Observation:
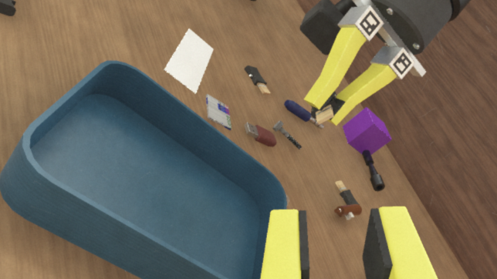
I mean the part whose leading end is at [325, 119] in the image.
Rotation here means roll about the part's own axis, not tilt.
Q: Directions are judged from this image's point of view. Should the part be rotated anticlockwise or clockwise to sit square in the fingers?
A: Anticlockwise
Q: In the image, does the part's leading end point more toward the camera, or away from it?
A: Toward
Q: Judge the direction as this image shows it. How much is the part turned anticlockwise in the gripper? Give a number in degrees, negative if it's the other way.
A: -12
